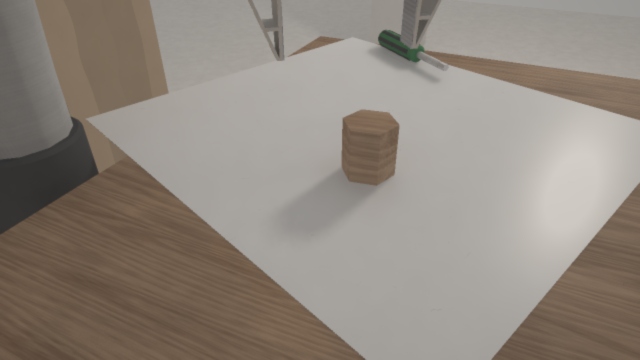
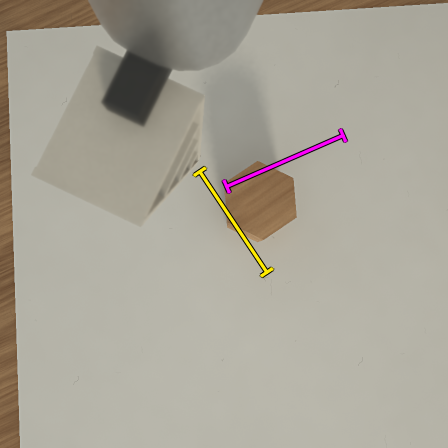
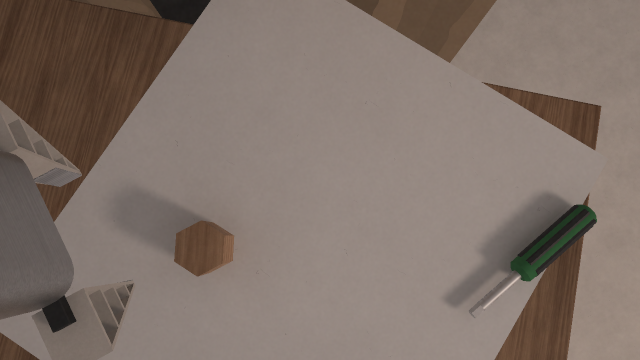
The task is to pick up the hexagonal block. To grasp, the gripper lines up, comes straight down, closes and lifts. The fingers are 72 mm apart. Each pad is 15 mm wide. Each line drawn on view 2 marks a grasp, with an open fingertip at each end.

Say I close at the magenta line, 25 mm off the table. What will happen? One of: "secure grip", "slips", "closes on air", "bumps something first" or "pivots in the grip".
bumps something first
